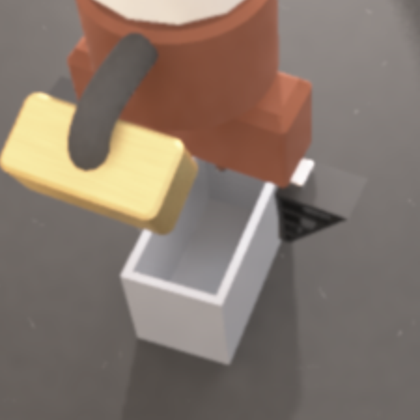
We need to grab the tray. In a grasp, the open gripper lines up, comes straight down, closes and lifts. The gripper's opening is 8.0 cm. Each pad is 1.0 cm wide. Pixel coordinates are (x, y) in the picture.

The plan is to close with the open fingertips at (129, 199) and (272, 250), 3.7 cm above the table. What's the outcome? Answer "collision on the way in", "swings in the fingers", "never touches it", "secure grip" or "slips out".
secure grip
